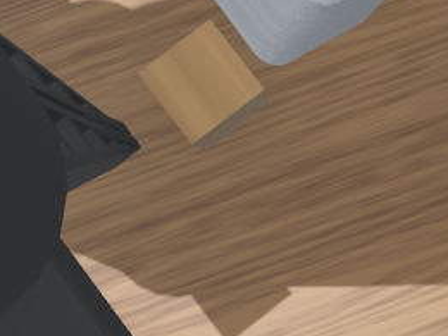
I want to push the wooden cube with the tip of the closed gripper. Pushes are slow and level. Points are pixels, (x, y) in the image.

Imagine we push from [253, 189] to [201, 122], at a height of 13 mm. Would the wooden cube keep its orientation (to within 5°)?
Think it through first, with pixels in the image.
In the image, it goes mostly up.
The center of mass is at [208, 89].
The push's line passes left of the center of mass.
Pushing up, left of the center of mass, turns it clockwise.
Answer: No.
